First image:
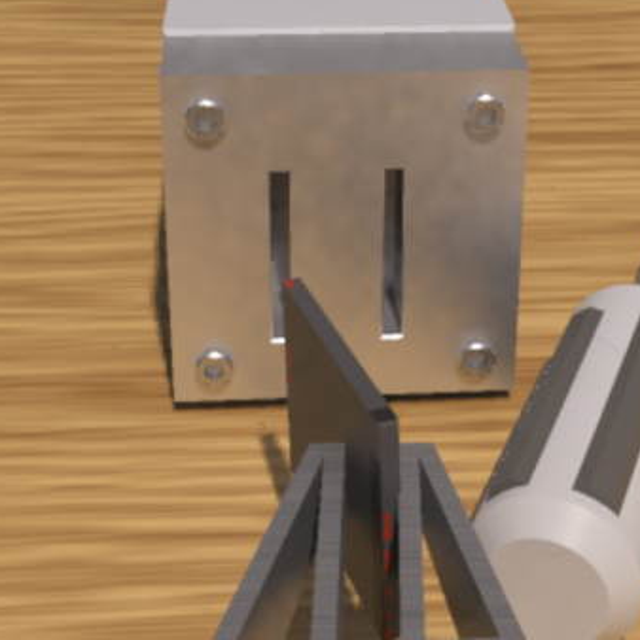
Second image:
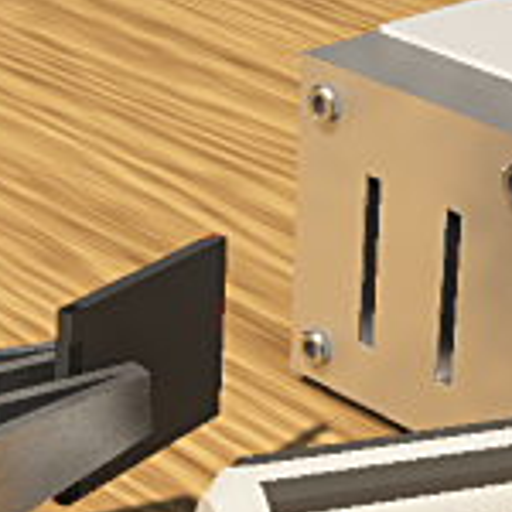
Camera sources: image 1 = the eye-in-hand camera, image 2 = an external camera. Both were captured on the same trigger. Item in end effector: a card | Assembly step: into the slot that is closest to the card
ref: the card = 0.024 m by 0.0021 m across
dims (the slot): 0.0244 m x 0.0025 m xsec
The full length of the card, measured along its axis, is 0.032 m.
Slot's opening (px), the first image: (280, 258)
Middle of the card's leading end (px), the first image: (294, 374)
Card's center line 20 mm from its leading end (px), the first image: (350, 467)
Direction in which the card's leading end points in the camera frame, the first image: [-0.35, -0.29, 0.89]
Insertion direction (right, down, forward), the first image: [-0.09, -0.36, 0.93]
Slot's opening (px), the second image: (369, 263)
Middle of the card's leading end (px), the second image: (217, 324)
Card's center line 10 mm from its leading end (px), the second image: (171, 349)
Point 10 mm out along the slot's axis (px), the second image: (313, 283)
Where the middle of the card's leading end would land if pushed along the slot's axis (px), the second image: (375, 266)
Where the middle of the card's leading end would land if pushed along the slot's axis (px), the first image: (290, 257)
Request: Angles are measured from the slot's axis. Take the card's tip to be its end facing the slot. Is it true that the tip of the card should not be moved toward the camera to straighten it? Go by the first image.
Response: No
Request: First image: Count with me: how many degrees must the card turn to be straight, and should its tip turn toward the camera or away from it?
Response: 3 degrees, toward the camera.
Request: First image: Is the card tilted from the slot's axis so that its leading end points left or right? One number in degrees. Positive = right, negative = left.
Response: -15
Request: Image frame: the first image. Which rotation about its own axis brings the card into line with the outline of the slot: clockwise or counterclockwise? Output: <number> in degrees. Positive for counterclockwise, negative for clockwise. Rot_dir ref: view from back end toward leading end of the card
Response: -1
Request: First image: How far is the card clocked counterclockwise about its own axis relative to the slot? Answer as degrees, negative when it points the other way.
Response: 1
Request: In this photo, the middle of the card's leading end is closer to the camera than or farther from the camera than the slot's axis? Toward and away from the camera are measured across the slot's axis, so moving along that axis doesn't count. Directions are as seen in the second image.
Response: Closer
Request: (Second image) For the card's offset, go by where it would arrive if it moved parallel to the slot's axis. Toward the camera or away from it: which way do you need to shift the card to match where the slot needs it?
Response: Away
